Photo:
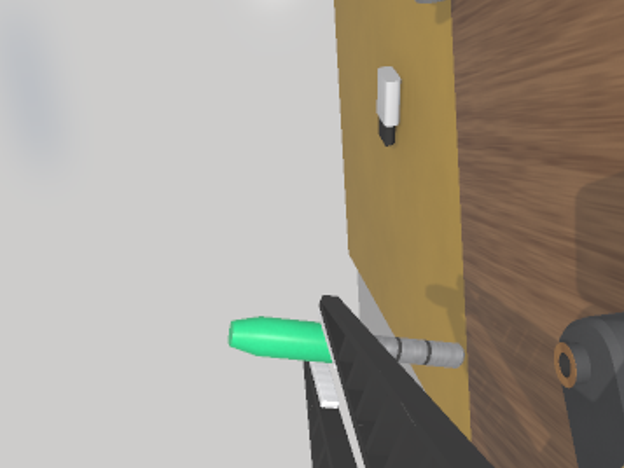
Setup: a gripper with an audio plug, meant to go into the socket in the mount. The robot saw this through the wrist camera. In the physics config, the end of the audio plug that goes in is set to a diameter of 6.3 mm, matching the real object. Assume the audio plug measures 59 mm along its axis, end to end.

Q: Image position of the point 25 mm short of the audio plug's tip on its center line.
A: [363, 346]
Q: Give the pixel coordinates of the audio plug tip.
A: [460, 356]
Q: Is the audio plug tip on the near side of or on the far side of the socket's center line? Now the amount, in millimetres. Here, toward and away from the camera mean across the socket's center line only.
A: 6 mm to the near side
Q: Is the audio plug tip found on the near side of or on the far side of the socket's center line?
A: near side
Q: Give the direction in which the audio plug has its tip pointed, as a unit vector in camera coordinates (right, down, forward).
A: [0.99, 0.10, 0.06]
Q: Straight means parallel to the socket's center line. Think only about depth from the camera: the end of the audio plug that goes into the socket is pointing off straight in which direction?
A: Away from the camera
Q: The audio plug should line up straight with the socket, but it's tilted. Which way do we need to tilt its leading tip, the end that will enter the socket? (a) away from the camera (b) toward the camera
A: b
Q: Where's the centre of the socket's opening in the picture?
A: [564, 365]
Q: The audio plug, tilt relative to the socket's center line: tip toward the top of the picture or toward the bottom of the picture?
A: down
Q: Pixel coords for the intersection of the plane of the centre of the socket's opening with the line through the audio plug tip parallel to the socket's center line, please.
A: [572, 342]
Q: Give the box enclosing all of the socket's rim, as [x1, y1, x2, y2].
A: [558, 352, 571, 377]
